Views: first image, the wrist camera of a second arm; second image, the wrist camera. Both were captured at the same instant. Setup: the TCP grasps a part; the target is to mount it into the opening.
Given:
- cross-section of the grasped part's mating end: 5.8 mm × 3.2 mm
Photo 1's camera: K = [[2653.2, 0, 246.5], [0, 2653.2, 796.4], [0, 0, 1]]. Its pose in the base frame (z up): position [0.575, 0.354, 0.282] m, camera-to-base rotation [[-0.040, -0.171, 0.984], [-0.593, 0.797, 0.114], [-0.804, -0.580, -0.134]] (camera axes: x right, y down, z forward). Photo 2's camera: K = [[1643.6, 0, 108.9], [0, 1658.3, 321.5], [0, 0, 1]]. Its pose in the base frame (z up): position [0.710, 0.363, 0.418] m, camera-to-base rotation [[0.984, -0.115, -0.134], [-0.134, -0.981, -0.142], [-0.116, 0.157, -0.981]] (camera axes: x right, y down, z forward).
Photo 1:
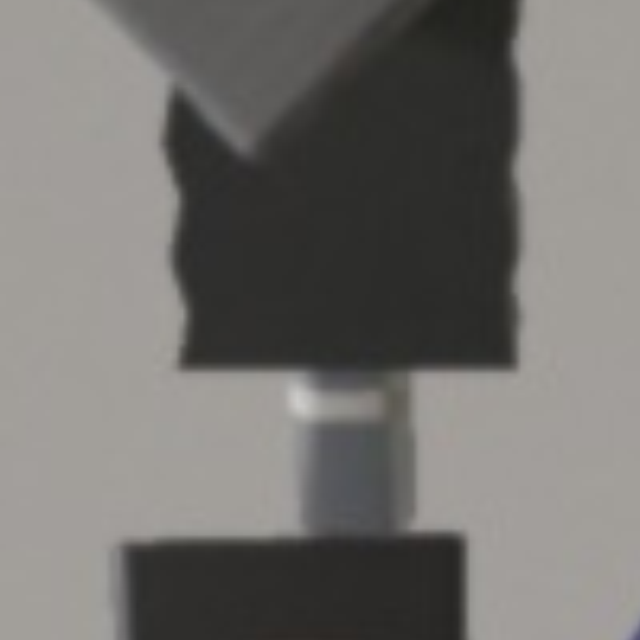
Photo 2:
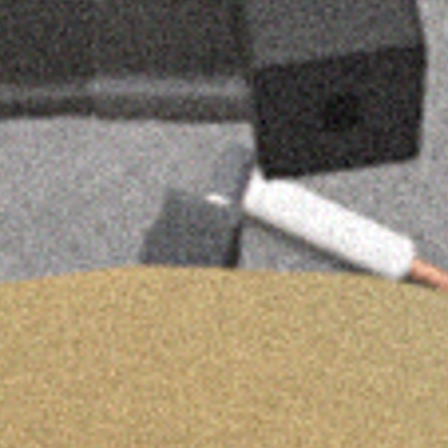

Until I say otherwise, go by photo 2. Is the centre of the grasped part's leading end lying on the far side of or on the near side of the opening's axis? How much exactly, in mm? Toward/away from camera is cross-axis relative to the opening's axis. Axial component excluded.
Far side, 2.5 mm
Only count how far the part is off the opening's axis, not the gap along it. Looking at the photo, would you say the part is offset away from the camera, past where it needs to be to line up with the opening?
Yes
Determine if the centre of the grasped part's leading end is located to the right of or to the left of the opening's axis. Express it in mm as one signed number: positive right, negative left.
-9.5
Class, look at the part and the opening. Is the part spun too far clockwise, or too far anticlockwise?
clockwise
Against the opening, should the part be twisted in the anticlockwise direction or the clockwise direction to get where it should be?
anticlockwise
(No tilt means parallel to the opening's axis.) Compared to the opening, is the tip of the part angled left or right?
Right.
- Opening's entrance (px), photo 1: x=288, y=537
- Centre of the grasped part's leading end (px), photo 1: x=355, y=521
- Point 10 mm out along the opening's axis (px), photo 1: x=284, y=342
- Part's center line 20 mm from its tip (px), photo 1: x=344, y=118
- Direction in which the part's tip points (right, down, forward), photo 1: [0.05, 0.83, 0.55]
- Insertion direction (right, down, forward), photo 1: [0.03, 0.99, 0.11]
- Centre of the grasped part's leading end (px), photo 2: x=239, y=160
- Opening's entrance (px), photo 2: x=340, y=116
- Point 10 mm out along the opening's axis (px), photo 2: x=359, y=210
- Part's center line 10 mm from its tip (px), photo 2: x=202, y=250
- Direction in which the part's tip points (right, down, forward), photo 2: [0.37, -0.82, 0.43]
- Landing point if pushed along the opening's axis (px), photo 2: x=238, y=153
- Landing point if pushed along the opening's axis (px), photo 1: x=356, y=538
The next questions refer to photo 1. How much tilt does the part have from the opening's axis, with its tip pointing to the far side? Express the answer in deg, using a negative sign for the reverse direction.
27
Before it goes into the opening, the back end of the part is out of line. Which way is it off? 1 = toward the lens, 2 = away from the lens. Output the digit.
1
